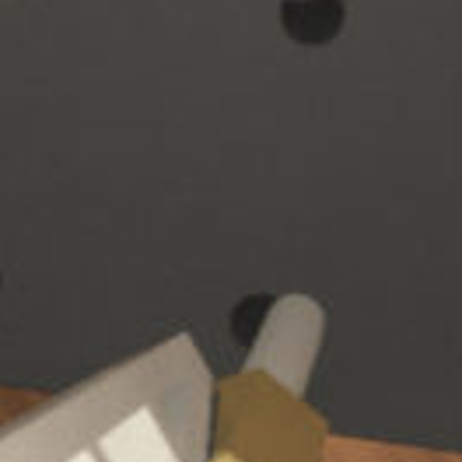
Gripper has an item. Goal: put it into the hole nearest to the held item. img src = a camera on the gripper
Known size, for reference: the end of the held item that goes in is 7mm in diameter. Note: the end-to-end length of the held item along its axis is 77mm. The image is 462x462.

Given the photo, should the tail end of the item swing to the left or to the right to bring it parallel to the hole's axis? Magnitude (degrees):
Right, 7°
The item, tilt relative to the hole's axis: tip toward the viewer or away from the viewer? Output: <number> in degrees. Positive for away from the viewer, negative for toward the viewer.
+4
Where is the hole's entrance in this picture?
x=259, y=323
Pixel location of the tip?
x=295, y=323
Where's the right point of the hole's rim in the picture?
x=288, y=320
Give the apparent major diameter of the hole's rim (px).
58 px
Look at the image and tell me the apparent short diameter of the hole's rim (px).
56 px
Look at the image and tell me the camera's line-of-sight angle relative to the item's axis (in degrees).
15°
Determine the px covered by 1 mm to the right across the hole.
8.1
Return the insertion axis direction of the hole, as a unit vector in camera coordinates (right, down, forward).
[-0.06, -0.38, 0.92]
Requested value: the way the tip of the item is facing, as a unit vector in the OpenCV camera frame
[0.08, -0.33, 0.94]
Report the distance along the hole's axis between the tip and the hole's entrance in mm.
6.6 mm
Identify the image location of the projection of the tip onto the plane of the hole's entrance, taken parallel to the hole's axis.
x=293, y=307
